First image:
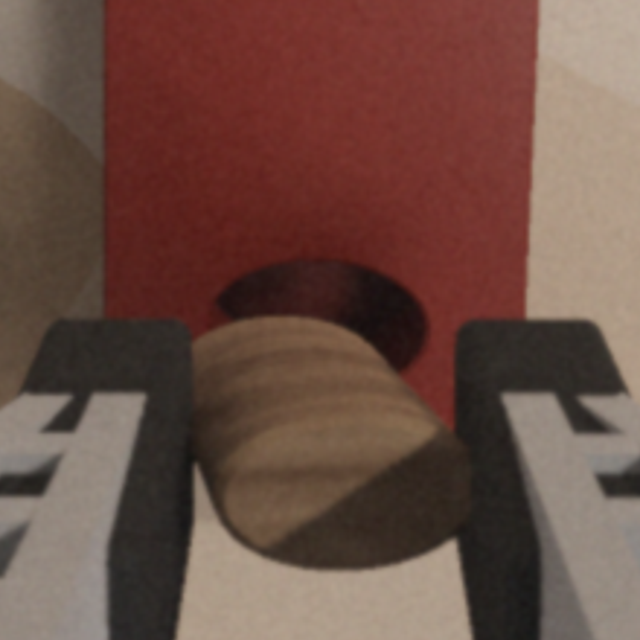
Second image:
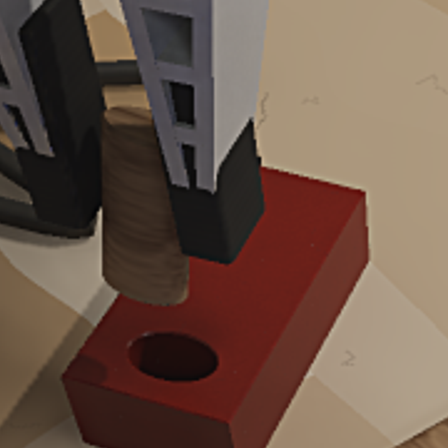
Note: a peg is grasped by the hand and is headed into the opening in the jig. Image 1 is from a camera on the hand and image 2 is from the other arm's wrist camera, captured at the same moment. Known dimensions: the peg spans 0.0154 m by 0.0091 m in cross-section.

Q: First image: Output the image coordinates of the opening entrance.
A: x=316, y=329
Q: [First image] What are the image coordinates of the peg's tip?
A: x=275, y=378
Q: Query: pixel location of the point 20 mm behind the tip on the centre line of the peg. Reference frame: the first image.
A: x=316, y=441
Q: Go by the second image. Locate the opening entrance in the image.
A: x=172, y=356
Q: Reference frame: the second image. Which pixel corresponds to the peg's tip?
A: x=145, y=286
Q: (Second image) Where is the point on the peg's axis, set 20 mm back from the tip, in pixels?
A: x=146, y=194
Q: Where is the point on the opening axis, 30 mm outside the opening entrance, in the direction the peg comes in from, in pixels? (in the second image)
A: x=142, y=232
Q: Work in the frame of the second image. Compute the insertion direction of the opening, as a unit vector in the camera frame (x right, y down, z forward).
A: [-0.01, 0.60, 0.80]
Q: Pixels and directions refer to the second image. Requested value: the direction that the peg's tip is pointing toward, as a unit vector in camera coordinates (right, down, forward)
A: [-0.19, 0.65, 0.74]
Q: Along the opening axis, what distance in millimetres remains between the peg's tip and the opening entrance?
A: 15.7 mm
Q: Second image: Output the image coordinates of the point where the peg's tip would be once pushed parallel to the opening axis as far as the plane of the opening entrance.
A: x=160, y=347
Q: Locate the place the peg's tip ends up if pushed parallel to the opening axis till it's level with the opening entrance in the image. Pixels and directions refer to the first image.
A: x=279, y=315
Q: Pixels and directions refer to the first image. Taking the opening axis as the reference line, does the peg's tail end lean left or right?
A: right
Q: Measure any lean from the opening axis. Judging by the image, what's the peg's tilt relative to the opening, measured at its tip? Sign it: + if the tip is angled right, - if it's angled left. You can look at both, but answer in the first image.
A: -8°
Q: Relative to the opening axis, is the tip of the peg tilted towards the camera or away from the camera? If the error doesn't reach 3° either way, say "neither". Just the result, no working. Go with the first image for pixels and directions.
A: away
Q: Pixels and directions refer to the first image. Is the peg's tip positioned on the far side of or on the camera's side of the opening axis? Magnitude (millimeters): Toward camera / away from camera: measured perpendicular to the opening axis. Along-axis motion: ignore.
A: 1.0 mm to the camera's side
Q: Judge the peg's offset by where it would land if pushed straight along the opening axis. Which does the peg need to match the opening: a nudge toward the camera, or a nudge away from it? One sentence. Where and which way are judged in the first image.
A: It needs a nudge away from the camera.
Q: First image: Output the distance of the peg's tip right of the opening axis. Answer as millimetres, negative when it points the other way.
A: -2.9
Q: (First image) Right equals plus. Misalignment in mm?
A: -2.9 mm
